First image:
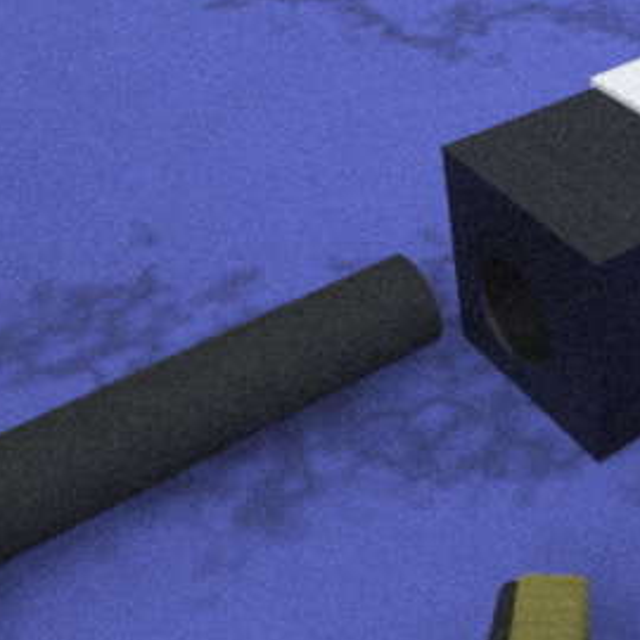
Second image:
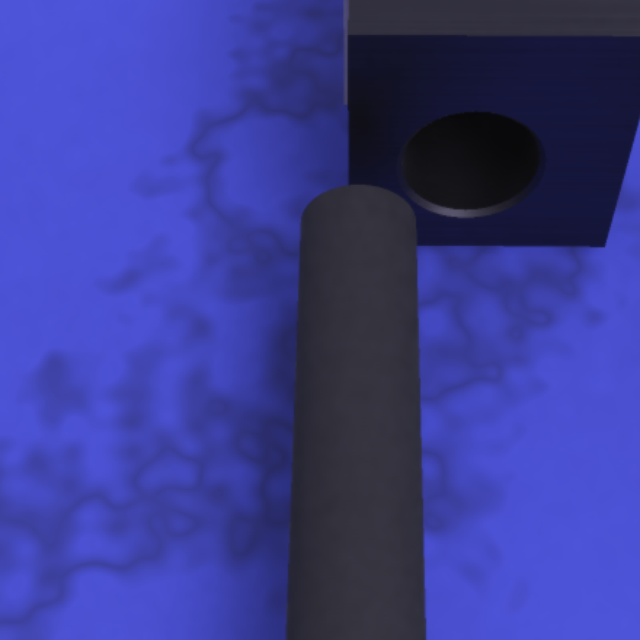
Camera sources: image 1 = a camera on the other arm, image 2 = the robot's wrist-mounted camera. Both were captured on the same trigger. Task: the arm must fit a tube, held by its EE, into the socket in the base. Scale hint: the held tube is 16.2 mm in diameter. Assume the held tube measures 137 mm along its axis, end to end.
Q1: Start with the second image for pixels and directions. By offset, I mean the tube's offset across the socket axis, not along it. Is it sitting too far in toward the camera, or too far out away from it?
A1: Too far out away from it
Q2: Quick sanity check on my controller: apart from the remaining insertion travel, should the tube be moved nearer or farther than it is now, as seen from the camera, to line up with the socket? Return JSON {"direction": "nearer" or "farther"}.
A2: {"direction": "nearer"}
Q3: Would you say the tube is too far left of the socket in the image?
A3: Yes
